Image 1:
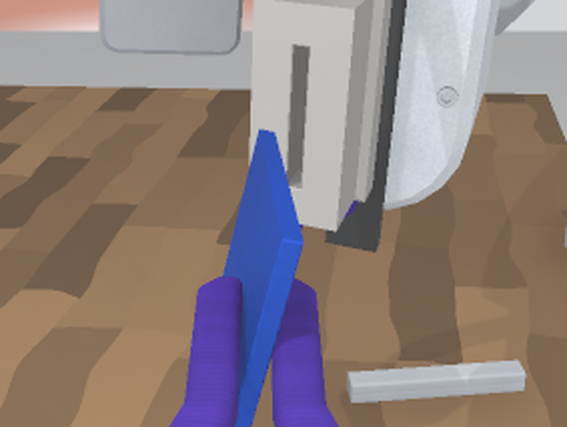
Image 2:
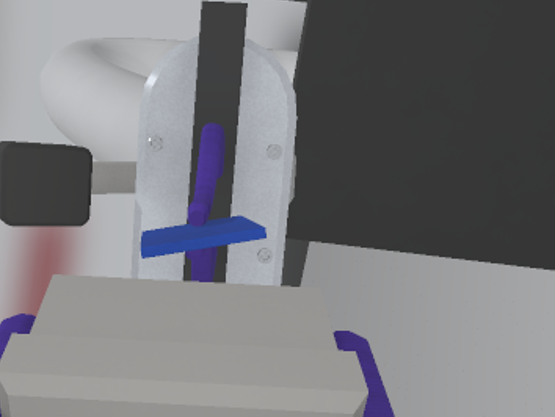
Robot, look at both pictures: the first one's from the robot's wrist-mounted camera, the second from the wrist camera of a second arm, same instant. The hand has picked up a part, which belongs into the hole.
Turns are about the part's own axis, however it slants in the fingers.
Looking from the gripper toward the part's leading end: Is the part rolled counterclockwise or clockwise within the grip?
clockwise
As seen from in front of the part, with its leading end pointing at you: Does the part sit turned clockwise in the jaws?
no
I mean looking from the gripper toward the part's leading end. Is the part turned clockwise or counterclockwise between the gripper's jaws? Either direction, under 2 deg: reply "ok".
clockwise
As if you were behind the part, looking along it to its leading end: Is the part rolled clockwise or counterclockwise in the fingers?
clockwise
